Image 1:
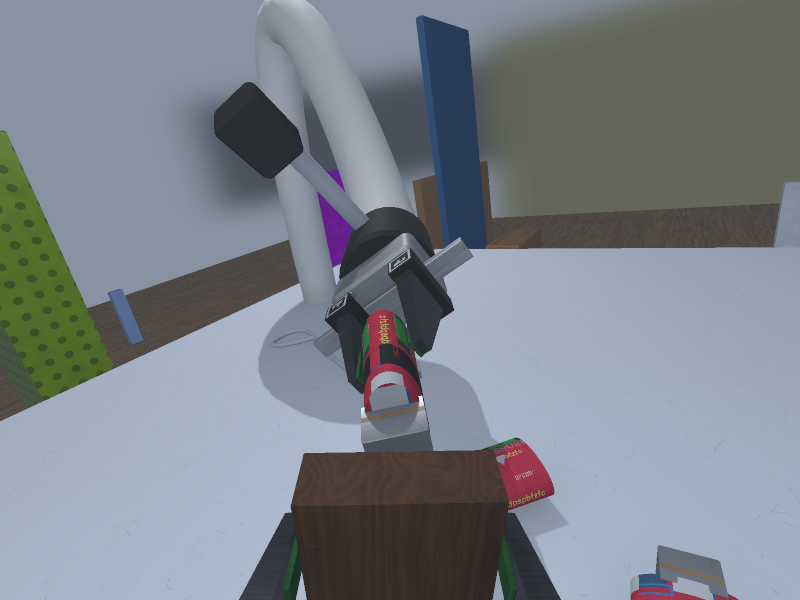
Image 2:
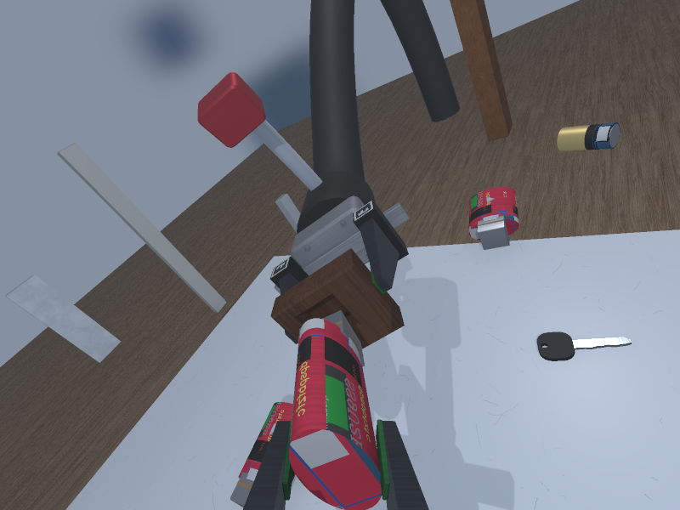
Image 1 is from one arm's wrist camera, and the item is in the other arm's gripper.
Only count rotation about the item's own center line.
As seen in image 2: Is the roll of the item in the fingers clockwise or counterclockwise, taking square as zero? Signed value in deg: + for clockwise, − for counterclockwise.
-26.7
